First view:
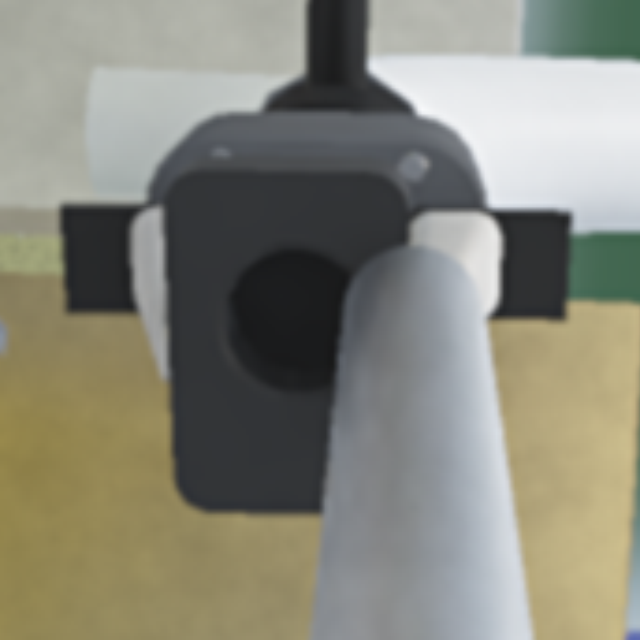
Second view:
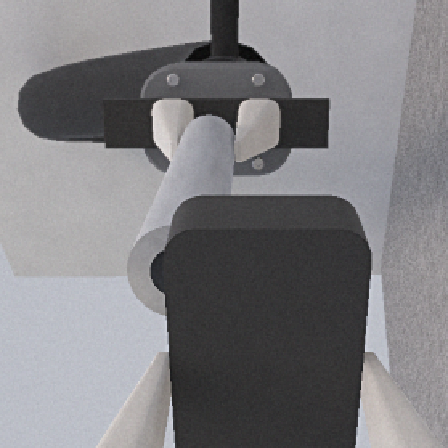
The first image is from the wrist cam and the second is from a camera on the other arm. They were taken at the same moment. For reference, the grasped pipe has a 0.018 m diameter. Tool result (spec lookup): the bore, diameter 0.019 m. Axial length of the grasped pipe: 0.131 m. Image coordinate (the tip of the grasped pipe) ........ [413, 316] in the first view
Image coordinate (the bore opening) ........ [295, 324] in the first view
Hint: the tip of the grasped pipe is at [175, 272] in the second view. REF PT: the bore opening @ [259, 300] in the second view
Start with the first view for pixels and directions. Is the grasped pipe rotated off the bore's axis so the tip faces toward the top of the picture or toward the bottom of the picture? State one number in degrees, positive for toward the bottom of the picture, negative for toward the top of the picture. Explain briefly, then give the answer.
Tip at [413, 316]
50 mm back along its center line: [416, 446]
If it were straight, that would be at [416, 414]
The difference has a component of 32.5 px toward the bottom of the picture
At about 9.45 px/mm, that's 32.5 / 9.45 = 3.4 mm
Its rear end leans asin(3.4 / 50) = 4° that way, so its tip points toward the top of the picture
Answer: -4
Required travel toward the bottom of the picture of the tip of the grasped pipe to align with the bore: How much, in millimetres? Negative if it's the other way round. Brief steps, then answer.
Tip at [413, 316], bore at [295, 324]
Gap along the axis ≈ 6.5 mm
Pushed straight in, it lands at [413, 306]
Its miss has a component of 17.7 px toward the top of the picture
Scale that way ≈ 7.64 px/mm
Offset = 17.7 / 7.64 = 2.3 mm
Answer: 2.3
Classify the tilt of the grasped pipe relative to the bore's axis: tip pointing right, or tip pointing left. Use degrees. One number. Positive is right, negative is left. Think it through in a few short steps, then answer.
Tip at [413, 316]
50 mm back along its center line: [416, 446]
If it were straight, that would be at [416, 414]
The difference has a component of 0.1 px left
At about 9.6 px/mm, that's 0.1 / 9.6 = 0.0 mm
Its rear end leans asin(0.0 / 50) = 0° that way
Answer: 0
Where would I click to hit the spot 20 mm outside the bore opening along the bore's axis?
[287, 357]
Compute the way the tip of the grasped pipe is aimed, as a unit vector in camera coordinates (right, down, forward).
[0.00, -0.50, 0.87]
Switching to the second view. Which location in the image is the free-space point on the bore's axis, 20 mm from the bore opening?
[258, 257]
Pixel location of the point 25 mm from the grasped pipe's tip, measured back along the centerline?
[185, 233]
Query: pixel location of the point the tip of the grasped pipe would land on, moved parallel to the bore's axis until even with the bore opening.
[172, 287]
